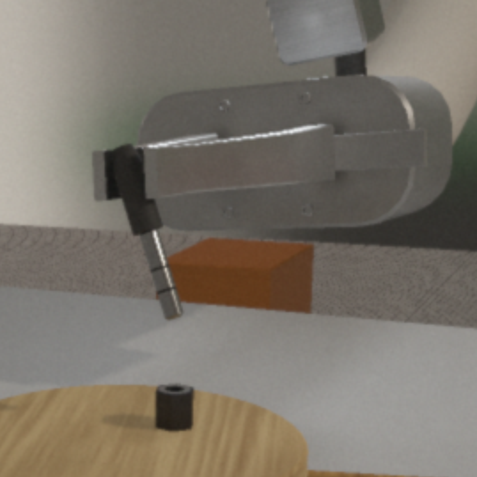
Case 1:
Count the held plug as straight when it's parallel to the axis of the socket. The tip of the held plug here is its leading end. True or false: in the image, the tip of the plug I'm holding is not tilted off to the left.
True
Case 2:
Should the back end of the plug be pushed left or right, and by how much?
Right, 17°
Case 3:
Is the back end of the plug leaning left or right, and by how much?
Left, 17°
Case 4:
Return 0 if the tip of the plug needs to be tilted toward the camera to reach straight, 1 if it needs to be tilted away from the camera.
1
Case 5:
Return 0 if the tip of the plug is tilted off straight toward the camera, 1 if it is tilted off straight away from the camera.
0
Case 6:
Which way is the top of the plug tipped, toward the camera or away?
away
